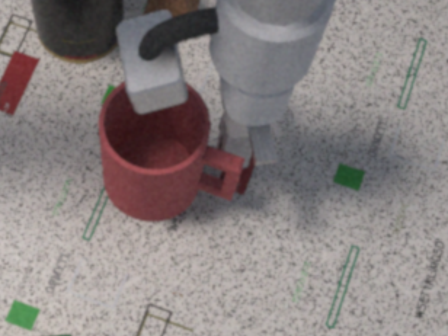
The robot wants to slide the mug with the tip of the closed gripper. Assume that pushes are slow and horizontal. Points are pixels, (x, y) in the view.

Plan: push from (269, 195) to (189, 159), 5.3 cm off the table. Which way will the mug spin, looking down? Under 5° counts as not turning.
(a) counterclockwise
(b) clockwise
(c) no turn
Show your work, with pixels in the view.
In the view, it goes mostly left.
The center of mass is at (160, 158). Projected to the push's height, it's at (161, 145).
The push's line passes through the center of mass.
Pushing left, through the center of mass, slides it with almost no turn.
Answer: c
